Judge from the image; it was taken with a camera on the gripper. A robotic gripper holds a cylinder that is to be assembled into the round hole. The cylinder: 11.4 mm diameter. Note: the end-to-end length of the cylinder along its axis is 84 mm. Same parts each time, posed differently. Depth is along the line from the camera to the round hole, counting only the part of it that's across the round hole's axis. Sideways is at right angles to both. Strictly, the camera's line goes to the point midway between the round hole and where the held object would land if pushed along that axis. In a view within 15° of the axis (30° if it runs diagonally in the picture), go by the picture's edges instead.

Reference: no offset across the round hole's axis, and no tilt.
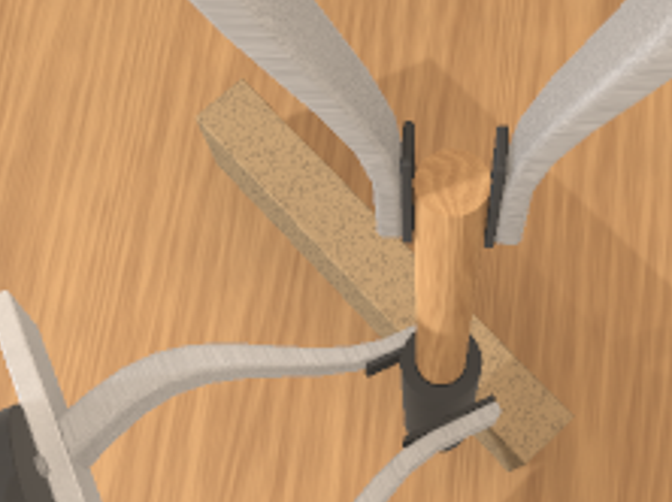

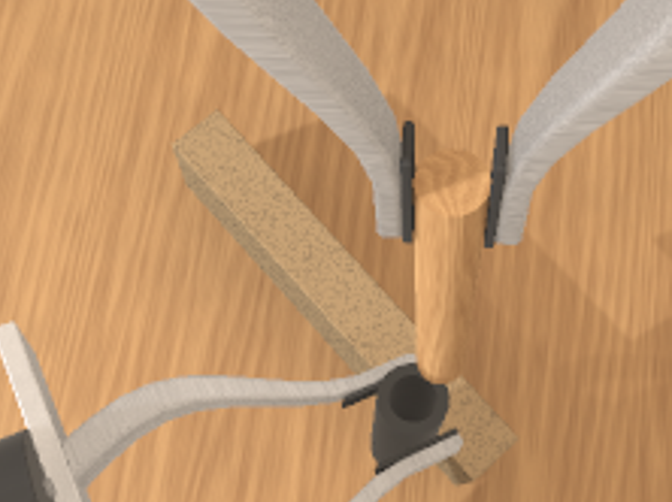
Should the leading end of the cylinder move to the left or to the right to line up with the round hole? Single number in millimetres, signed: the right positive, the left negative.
-4
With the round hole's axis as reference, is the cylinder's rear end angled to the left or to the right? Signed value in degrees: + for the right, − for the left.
-5
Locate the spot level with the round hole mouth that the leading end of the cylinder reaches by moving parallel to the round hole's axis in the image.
(430, 393)
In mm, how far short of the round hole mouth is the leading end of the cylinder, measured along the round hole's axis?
Unclear from this far: probably 14 to 38 mm. A closer look would settle it.

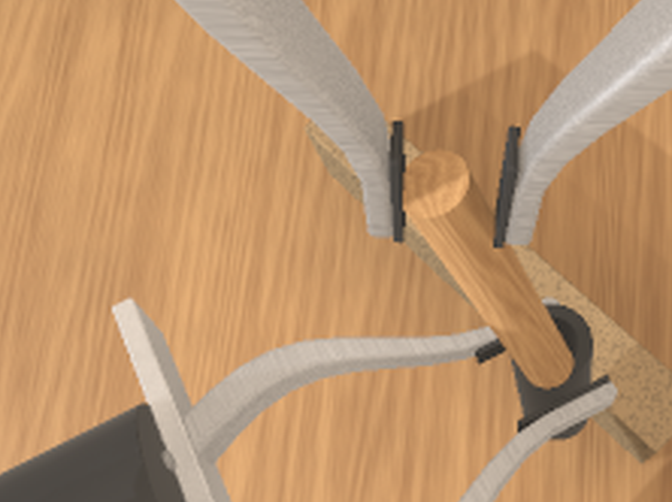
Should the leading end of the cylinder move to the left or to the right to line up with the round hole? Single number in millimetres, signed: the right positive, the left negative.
1
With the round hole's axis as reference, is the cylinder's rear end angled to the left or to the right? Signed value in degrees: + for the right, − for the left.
-10
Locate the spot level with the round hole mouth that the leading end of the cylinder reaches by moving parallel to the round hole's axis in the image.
(548, 366)
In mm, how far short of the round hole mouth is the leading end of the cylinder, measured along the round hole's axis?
2 mm

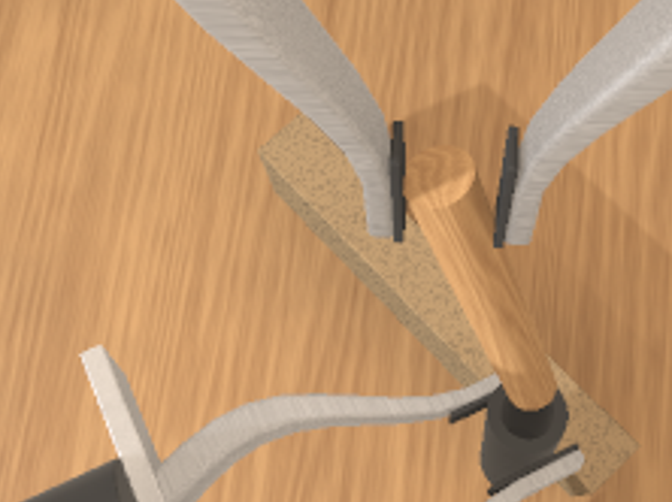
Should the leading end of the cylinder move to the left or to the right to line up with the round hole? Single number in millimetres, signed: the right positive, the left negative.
1
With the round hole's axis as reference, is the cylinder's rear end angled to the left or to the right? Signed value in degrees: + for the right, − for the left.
-15
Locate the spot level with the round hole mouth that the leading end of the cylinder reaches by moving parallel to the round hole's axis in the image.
(526, 401)
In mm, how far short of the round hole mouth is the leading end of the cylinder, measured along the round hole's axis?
Unclear from this far: probably 0 to 22 mm. A closer look would settle it.

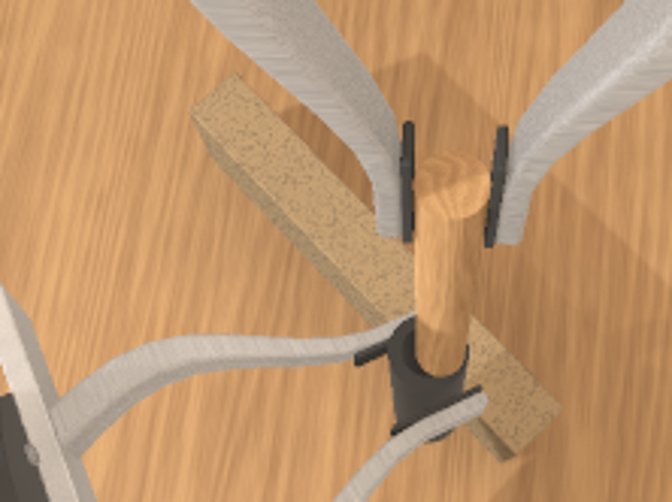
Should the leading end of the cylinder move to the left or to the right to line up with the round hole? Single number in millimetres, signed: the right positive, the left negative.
-3
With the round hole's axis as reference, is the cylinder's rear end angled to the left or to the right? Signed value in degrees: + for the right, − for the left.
0
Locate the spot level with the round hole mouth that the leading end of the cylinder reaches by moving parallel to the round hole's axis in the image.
(440, 354)
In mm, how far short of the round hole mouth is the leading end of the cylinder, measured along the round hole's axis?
1 mm

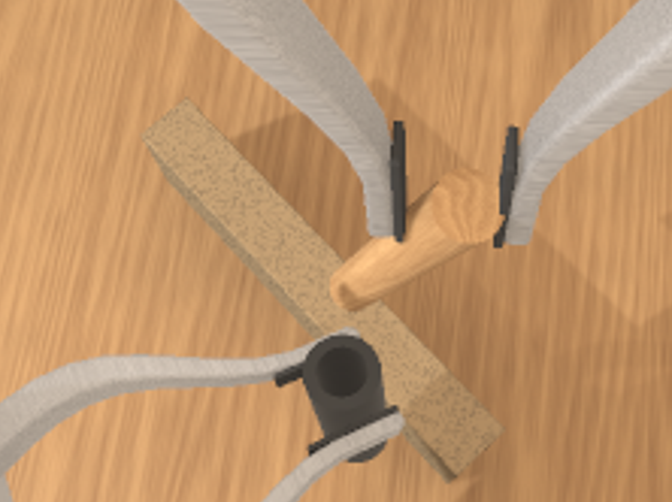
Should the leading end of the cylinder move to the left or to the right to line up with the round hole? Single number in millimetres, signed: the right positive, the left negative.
-7
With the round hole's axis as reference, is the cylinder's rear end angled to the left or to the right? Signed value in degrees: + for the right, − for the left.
12
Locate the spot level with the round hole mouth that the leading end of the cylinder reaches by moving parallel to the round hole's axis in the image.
(355, 304)
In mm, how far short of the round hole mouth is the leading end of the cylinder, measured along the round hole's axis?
11 mm

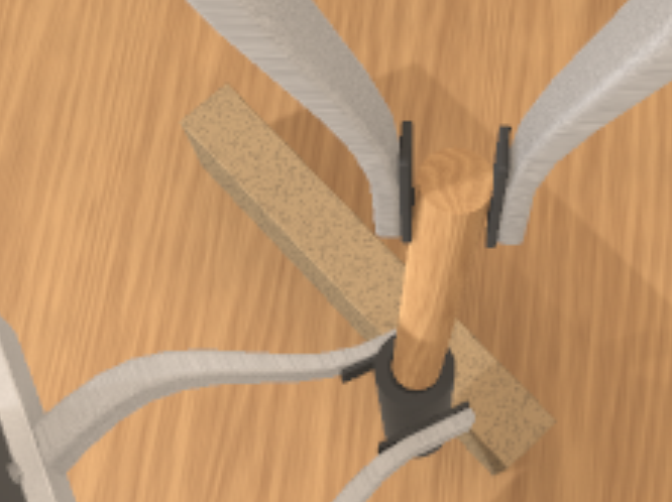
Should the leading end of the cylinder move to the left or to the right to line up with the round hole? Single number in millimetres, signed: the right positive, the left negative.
0
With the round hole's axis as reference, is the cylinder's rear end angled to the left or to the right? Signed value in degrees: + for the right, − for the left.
4
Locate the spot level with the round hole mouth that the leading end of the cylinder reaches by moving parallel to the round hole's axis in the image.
(416, 368)
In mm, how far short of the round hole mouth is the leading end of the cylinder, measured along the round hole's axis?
1 mm
